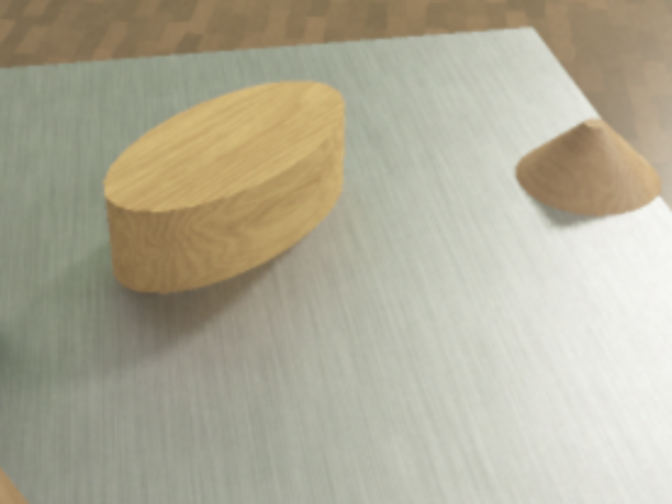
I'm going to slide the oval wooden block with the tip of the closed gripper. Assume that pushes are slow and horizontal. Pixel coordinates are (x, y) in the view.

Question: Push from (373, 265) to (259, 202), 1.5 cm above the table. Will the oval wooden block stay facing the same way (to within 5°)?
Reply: Yes
